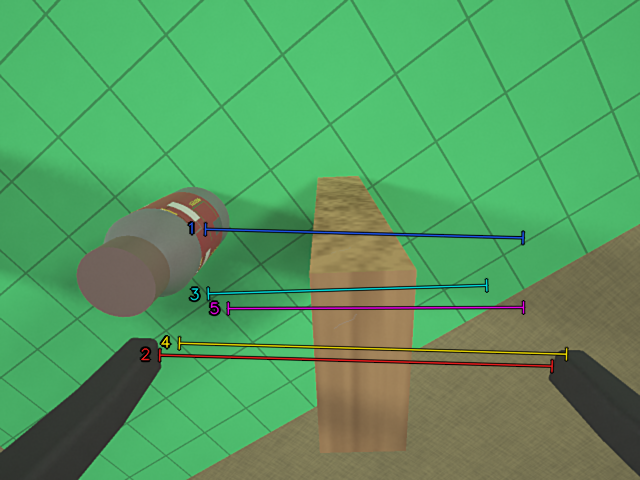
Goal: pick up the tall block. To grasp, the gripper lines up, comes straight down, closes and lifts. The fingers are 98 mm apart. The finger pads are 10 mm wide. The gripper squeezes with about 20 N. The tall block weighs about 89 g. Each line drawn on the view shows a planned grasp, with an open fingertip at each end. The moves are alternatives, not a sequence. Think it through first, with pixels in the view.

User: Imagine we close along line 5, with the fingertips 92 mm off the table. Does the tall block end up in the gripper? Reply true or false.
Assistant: Open fingertips: (228, 308) and (523, 307)
Way in: clear.
The fingers overlap it by 33 mm from their tips.
Width at the pads: 23 mm
Once gripped, the pads press on it head-on.
Weight: about 89 g
Center of mass: (345, 264), 3 mm horizontally from the middle of where it's gripped
The pads can hold that.
Answer: true

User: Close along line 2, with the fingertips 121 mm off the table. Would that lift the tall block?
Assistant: Open fingertips: (159, 355) and (552, 366)
Way in: clear.
The fingers overlap it by 4 mm from their tips.
Width at the pads: 22 mm
Once gripped, the pads press on it head-on.
Weight: about 89 g
Center of mass: (345, 264), 0 mm horizontally from the middle of where it's gripped
The pads can hold that.
Answer: Yes.
